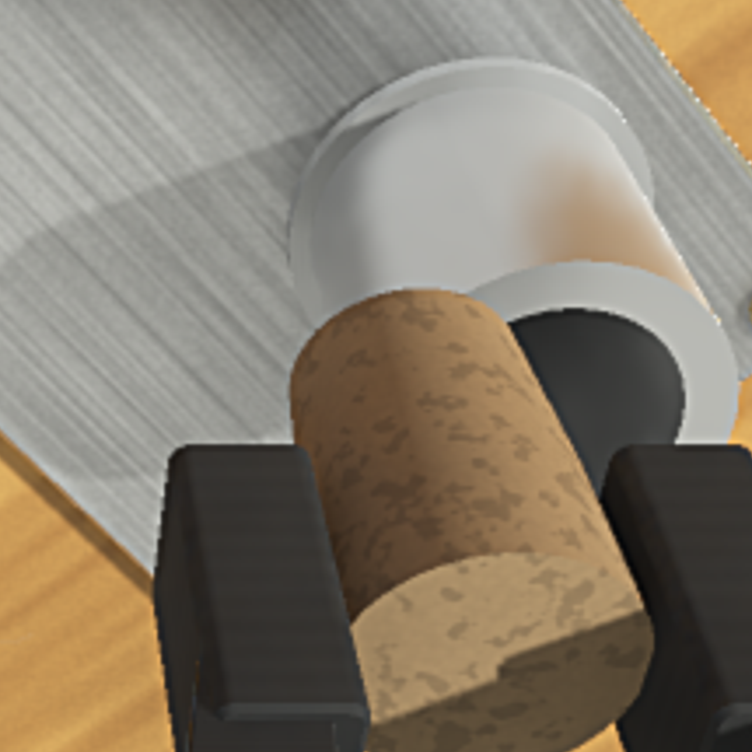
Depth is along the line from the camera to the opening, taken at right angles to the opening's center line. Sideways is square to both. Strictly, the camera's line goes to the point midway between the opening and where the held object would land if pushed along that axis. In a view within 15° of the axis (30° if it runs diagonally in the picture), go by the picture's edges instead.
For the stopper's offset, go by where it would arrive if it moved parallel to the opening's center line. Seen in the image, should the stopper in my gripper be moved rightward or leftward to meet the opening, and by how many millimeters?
Rightward, 10 mm
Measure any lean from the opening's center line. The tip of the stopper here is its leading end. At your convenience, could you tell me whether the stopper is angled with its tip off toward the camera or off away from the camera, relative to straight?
Toward
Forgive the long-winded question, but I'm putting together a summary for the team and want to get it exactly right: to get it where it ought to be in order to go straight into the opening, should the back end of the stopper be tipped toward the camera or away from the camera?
Toward
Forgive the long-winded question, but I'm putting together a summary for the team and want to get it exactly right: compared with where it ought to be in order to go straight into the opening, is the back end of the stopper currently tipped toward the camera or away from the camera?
Away
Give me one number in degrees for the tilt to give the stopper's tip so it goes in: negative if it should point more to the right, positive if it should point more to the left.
+2°
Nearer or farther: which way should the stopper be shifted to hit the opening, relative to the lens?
Farther
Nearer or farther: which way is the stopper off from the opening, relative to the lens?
Nearer
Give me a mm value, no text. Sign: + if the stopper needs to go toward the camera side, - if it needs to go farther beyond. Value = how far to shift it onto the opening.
-14
